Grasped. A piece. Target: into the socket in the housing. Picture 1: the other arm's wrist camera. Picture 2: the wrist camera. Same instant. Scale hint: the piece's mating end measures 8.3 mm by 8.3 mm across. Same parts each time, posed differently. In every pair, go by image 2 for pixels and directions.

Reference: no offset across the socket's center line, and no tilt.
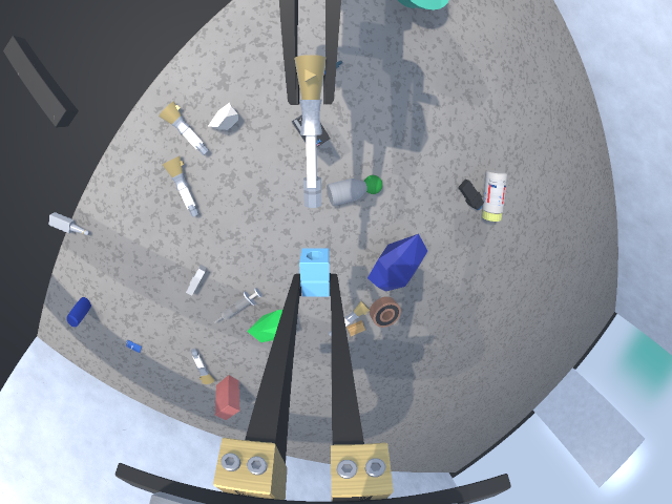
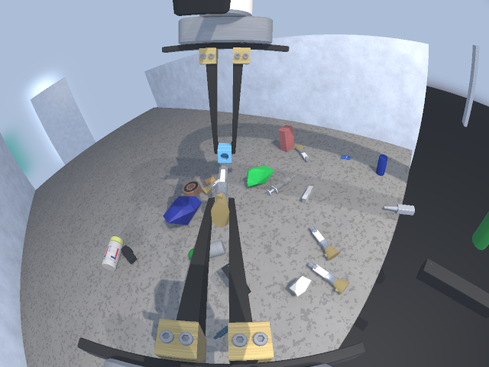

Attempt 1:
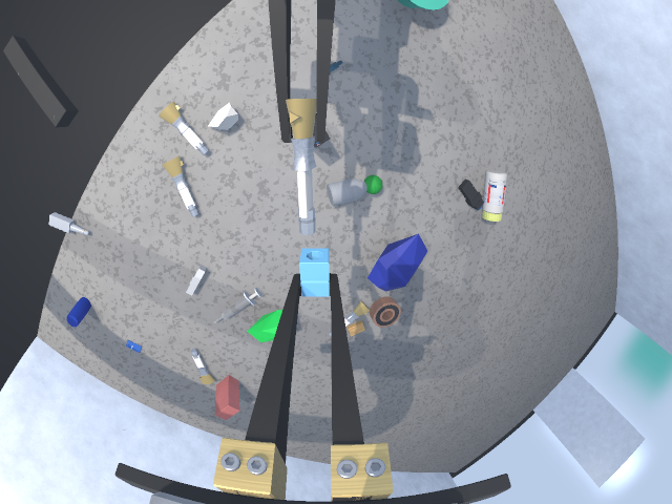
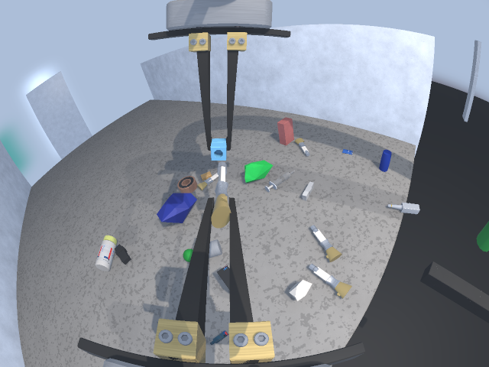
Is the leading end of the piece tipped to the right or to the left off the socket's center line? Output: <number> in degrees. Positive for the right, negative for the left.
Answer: -1
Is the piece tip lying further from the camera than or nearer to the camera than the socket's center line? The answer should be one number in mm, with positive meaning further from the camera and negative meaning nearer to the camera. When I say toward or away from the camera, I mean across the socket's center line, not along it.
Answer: +7
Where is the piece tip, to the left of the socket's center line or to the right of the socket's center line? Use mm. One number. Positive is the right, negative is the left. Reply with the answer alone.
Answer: +5
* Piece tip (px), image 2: (222, 165)
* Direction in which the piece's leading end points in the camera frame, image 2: [-0.07, -0.60, 0.79]
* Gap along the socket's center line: 10 mm

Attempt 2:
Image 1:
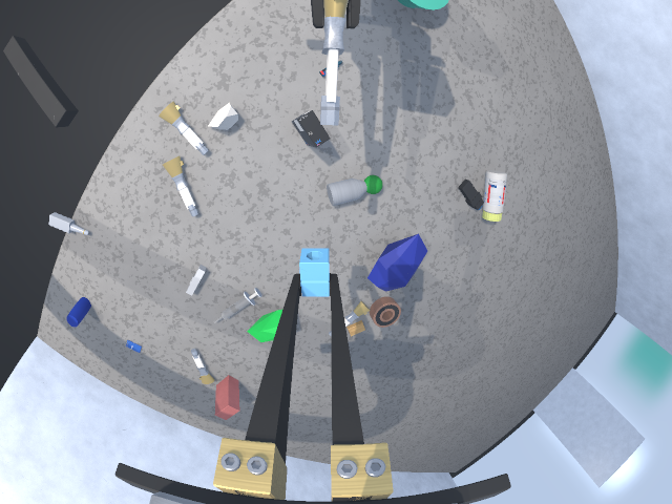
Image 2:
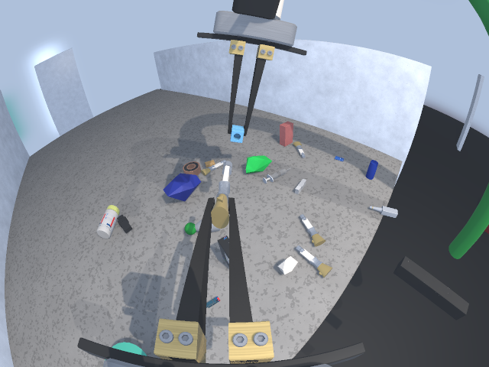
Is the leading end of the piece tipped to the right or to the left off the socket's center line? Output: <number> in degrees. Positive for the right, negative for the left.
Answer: +3
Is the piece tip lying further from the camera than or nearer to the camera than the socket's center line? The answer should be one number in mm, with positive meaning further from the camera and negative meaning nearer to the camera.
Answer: +3
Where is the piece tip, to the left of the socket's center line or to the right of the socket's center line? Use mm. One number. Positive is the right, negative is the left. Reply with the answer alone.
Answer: -8
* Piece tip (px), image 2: (228, 164)
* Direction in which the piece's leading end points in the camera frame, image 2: [0.03, -0.62, 0.78]
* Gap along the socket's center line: 69 mm

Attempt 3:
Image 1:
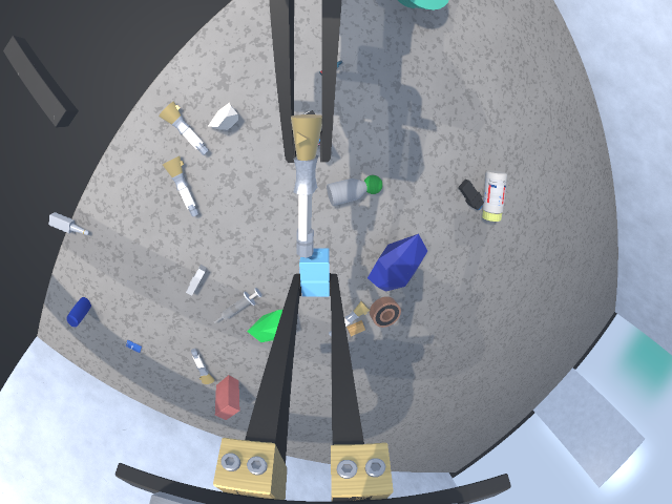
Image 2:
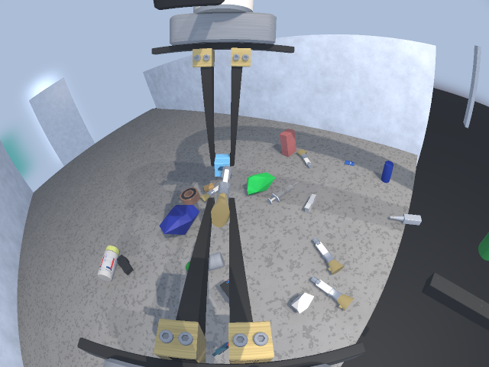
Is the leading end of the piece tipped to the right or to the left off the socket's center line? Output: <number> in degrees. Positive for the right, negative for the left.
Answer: +3
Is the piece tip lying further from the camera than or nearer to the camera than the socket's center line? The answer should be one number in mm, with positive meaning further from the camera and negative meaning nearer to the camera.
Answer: -3
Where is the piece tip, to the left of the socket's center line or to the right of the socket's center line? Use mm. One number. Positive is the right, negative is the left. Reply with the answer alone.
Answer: +5
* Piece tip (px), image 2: (226, 169)
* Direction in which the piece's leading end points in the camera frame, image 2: [0.00, -0.53, 0.85]
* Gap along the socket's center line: 3 mm
